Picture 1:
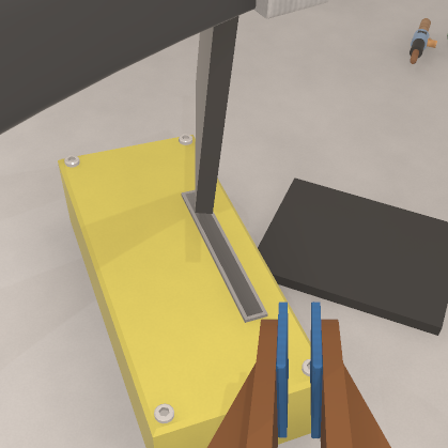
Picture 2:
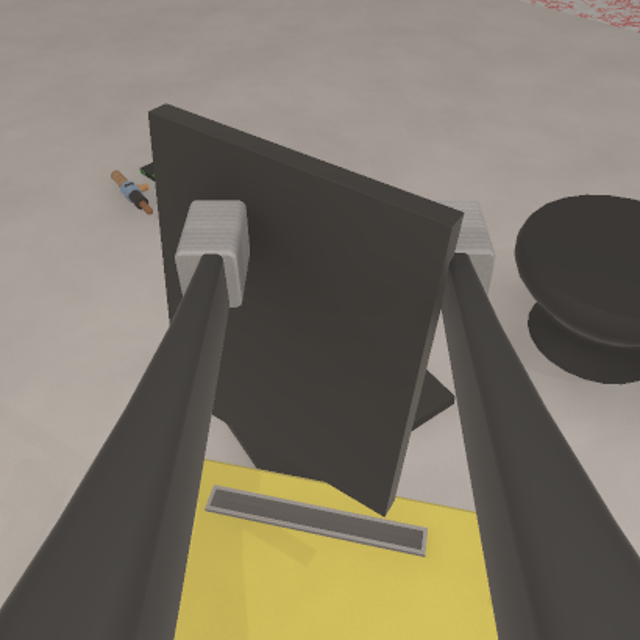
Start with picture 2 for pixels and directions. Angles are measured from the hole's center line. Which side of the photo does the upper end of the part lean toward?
The right.
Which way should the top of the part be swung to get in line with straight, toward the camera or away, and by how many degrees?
Toward the camera, 2°
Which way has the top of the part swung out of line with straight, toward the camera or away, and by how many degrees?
Away from the camera, 2°
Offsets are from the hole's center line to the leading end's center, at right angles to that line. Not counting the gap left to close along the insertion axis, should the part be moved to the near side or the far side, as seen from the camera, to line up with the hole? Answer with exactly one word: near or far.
far
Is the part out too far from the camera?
No
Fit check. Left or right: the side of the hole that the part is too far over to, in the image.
Left
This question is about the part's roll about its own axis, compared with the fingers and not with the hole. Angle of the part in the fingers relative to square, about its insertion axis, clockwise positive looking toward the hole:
+31°
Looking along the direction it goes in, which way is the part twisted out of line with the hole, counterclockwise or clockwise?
It's twisted 19° clockwise out of line.
